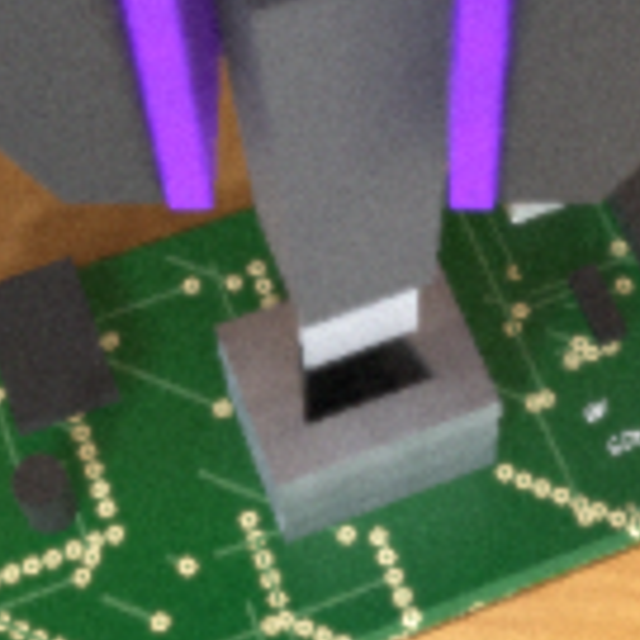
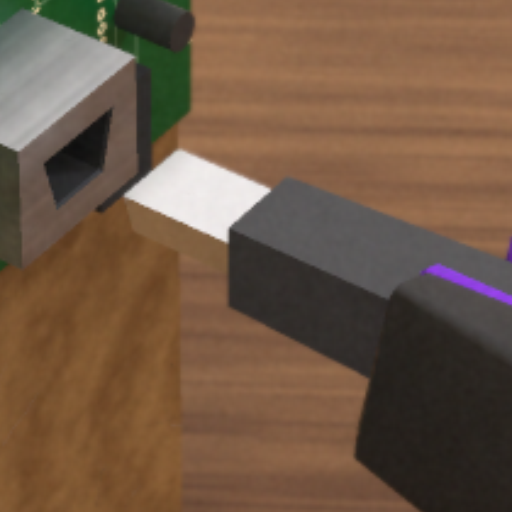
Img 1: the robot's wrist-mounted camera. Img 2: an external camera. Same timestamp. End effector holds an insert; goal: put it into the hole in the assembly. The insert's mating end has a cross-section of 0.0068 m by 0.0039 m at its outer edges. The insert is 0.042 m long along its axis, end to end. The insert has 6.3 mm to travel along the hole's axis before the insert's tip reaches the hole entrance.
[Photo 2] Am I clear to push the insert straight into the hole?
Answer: Yes. It's lined up and straight, so guide it straight in.
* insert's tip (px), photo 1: (349, 321)
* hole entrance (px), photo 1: (356, 363)
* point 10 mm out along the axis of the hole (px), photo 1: (352, 294)
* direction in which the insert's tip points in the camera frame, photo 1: [0.00, 0.52, 0.85]
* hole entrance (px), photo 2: (79, 162)
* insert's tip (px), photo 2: (150, 193)
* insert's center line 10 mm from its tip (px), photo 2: (263, 243)
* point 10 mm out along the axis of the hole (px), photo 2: (189, 212)
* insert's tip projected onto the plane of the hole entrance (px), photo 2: (81, 162)
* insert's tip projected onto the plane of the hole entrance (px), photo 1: (351, 363)
